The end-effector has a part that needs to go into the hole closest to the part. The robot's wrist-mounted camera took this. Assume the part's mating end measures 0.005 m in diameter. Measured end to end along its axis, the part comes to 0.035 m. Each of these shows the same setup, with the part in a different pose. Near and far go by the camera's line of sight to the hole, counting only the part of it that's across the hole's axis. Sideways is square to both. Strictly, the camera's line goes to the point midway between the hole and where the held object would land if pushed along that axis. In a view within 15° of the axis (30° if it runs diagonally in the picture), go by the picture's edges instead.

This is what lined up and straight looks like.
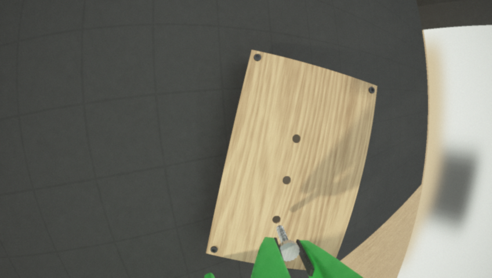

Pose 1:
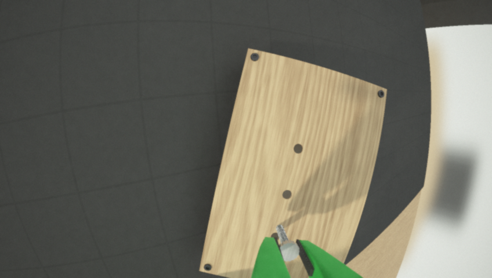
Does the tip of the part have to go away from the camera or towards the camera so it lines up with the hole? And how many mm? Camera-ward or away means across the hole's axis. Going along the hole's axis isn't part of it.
Away, 5.7 mm
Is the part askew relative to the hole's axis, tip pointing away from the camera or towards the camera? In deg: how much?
0 degrees
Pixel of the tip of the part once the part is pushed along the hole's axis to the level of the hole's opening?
(279,227)
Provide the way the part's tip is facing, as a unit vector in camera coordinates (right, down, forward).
[-0.01, -0.01, 1.00]

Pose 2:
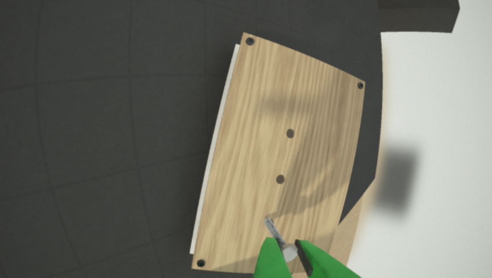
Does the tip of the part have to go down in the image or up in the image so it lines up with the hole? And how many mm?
Down, 3.1 mm
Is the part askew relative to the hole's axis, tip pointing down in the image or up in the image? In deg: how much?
Up, 13 degrees
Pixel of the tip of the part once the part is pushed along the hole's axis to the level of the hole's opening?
(265,219)
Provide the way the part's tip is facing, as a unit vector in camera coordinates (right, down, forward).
[-0.26, -0.25, 0.93]
